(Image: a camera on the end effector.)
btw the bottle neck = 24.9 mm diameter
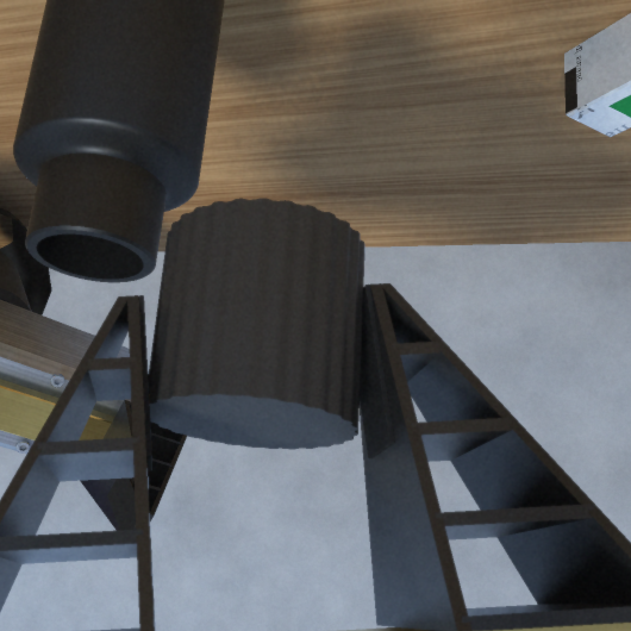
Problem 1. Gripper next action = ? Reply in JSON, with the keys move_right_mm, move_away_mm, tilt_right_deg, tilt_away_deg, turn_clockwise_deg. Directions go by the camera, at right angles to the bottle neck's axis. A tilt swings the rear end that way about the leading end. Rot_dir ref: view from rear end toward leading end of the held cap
{"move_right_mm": -30.0, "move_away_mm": 19.5, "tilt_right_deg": -1, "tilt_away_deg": 2, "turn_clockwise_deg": 0}
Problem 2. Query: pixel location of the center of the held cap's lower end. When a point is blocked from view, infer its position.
(264, 247)
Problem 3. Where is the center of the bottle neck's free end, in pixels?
(90, 258)
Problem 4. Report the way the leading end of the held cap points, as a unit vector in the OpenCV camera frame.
[0.12, -0.93, 0.34]
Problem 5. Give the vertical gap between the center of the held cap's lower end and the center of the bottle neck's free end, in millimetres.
1.7
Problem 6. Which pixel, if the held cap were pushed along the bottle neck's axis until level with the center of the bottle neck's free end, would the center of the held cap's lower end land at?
(265, 238)
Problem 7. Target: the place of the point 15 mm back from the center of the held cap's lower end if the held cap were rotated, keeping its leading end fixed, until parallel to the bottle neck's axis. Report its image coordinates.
(254, 334)
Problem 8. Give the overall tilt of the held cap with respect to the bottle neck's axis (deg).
2
